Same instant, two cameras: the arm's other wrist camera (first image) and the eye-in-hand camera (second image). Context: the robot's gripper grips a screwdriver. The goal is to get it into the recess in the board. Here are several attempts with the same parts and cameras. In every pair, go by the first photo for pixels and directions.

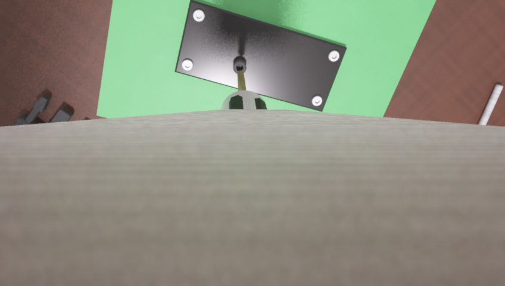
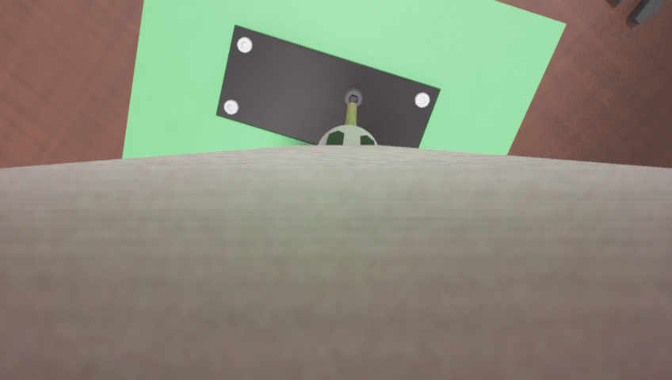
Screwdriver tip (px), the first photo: (240, 73)
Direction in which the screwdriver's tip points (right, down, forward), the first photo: [-0.05, -0.41, 0.91]
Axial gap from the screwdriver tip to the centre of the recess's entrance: 11.1 mm

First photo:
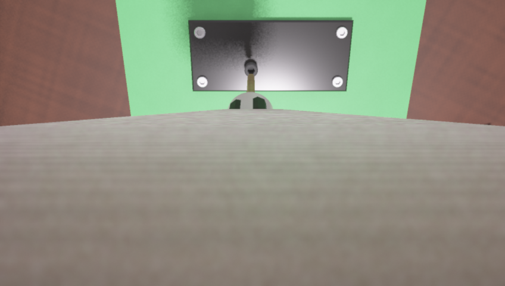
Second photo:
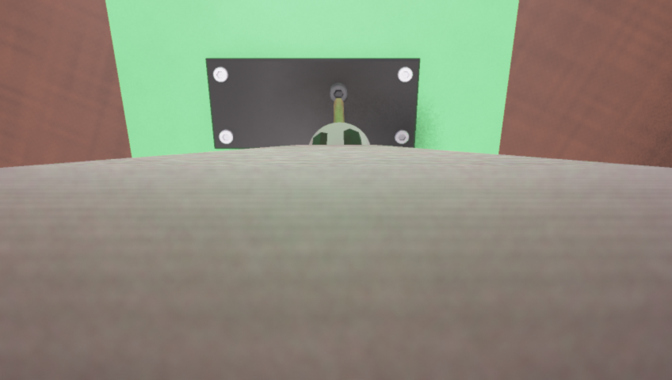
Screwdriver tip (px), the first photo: (251, 76)
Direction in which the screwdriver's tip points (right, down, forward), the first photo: [0.00, -0.39, 0.92]
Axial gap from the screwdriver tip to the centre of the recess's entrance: 11.9 mm
